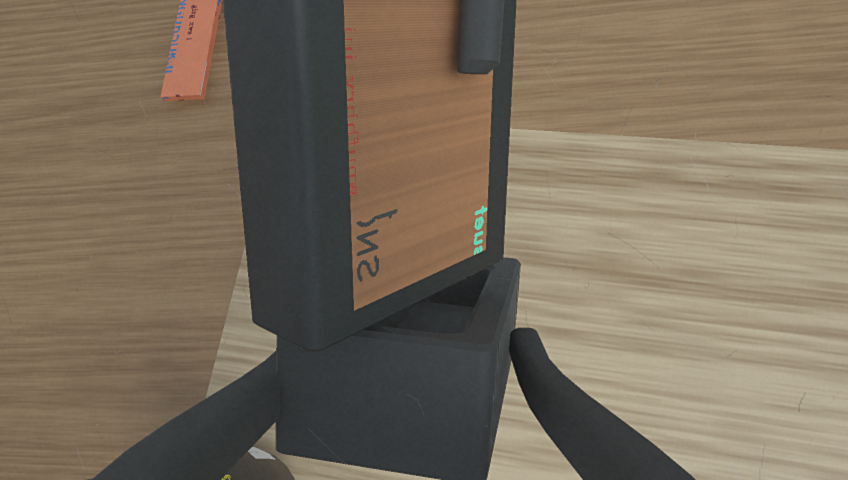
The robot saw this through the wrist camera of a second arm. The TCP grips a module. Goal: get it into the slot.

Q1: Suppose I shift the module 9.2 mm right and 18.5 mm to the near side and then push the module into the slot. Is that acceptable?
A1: Not yet. That move goes the wrong way. Swing the module's back end 3 degrees right and 9 degrees to the far side, pivoting on its leading end. Roll it 28 degrees counterclockwise, as seen from its back end. Shift the module 9.2 mm right and 18.5 mm to the far side. Then slide it straight in.

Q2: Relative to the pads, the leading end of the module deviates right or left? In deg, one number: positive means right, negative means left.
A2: 1

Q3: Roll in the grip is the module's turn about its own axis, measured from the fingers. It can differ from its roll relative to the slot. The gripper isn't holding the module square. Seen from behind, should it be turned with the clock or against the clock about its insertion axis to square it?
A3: It should be turned against the clock.

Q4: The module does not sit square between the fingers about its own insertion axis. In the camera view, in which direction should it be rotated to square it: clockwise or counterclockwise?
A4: Counterclockwise

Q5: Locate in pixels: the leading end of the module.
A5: (392, 288)

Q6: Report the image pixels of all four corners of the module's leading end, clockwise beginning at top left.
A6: (253, 323), (444, 243), (502, 260), (314, 354)

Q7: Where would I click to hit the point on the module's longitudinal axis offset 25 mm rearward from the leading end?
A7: (390, 164)

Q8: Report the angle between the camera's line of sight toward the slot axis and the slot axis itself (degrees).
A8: 75

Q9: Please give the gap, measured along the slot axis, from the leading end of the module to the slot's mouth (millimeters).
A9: 4.5

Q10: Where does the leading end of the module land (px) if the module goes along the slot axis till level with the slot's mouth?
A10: (391, 310)
